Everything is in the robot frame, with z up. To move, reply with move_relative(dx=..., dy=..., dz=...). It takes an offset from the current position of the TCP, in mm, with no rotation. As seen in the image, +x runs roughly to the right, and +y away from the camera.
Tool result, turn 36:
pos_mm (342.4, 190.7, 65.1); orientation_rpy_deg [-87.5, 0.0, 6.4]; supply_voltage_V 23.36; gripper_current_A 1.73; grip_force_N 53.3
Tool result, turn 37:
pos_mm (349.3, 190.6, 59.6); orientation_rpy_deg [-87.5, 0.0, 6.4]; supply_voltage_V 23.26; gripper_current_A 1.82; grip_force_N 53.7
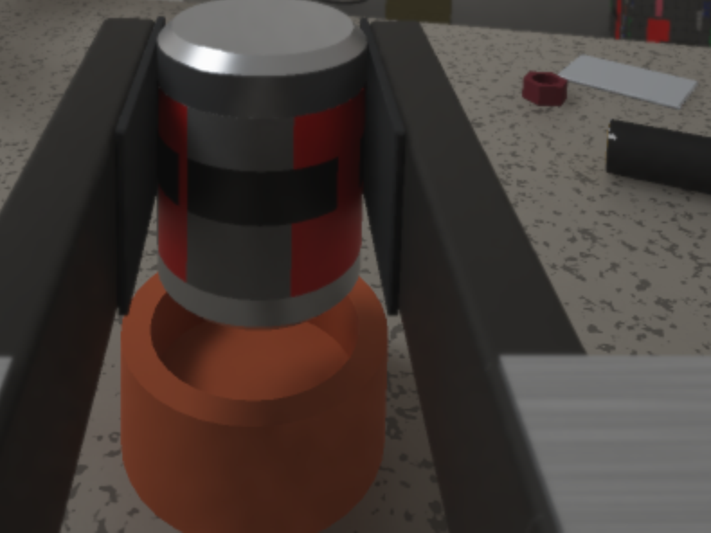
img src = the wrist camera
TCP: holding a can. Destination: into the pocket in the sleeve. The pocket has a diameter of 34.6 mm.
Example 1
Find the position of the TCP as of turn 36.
(342.4, 190.7, 65.1)
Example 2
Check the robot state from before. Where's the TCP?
(349.3, 190.6, 59.6)
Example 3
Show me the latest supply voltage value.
23.26 V
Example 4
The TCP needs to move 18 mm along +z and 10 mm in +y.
move_relative(dx=0.0, dy=10.0, dz=18.0)
